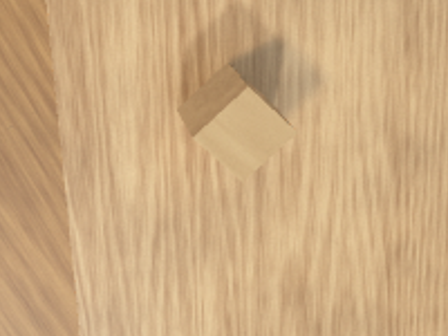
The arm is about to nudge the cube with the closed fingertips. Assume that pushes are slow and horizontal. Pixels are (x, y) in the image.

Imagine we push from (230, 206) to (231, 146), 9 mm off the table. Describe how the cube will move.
It slides along with almost no turn.

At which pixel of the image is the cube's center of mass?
(234, 120)
